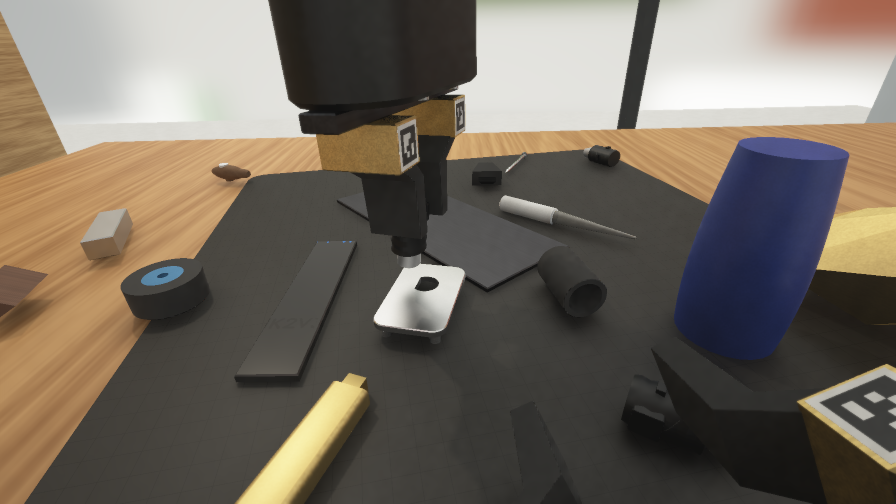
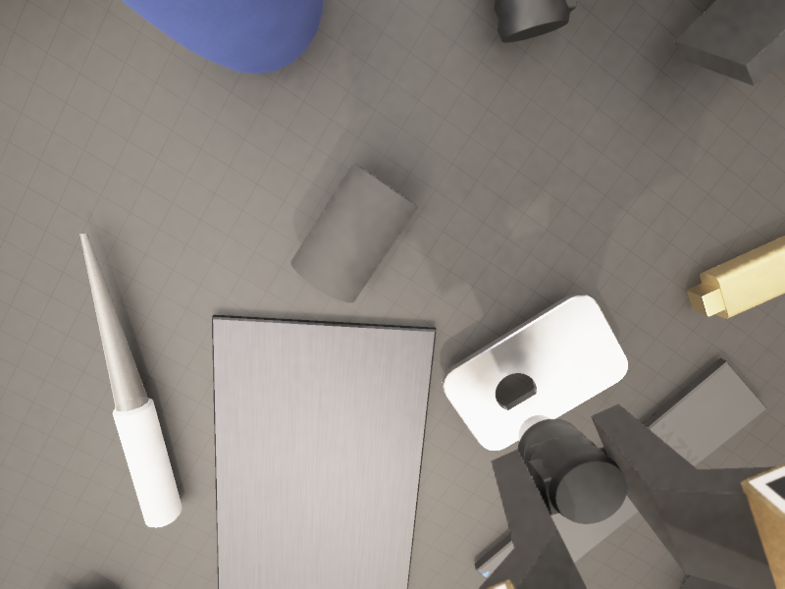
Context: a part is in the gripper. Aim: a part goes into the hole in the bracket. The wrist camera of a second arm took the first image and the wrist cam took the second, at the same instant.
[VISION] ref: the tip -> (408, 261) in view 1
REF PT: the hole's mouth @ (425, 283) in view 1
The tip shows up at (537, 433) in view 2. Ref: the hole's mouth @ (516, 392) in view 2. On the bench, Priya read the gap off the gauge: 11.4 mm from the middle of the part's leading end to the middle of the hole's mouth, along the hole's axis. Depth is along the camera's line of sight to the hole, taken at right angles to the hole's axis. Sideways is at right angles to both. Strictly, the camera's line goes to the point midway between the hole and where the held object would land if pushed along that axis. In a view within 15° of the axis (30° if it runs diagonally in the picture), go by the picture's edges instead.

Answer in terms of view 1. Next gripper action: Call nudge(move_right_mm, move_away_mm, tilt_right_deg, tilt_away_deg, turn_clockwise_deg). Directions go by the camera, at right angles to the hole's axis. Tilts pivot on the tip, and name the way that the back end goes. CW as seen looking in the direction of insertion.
nudge(7.5, -3.9, -4, 7, -19)
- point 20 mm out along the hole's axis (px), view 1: (423, 248)
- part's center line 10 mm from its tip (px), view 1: (408, 244)
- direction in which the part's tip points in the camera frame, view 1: [-0.06, 0.81, 0.58]
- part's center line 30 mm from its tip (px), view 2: (585, 486)
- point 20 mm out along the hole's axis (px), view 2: (538, 426)
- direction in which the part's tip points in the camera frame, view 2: [-0.08, -0.12, 0.99]
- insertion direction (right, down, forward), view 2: [-0.05, -0.26, 0.96]
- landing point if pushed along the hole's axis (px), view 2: (524, 413)
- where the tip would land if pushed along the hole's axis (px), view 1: (410, 280)
